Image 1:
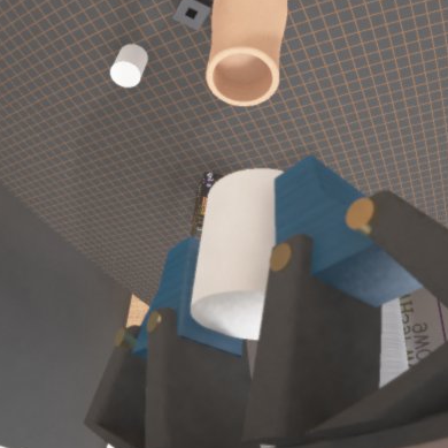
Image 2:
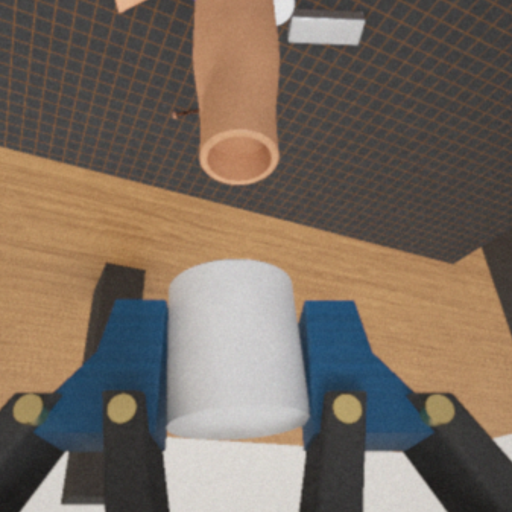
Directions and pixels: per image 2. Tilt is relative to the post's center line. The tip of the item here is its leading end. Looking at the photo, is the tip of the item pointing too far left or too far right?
It's pointing too far left.

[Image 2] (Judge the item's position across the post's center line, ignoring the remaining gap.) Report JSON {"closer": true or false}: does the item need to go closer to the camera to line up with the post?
{"closer": false}

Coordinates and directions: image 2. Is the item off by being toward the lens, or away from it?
Toward the lens, 8 mm.

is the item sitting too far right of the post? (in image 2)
no

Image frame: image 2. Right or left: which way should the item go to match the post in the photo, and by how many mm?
Right, 3 mm

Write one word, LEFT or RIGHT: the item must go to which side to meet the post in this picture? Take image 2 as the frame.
RIGHT
